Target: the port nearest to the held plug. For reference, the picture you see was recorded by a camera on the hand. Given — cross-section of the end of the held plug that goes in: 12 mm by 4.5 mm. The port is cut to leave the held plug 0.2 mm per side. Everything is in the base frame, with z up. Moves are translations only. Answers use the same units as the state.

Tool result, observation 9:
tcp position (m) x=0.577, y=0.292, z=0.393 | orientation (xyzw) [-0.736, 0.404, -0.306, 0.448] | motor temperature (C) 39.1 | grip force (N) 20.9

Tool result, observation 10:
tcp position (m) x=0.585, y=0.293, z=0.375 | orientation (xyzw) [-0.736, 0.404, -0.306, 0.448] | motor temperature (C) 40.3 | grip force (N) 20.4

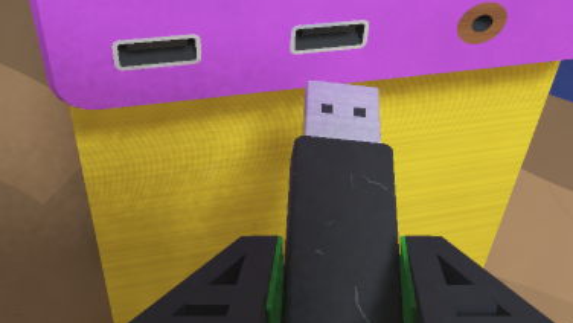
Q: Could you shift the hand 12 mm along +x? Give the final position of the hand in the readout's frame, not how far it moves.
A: x=0.597, y=0.293, z=0.375
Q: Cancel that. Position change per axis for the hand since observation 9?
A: x=0.008, y=0.001, z=-0.018
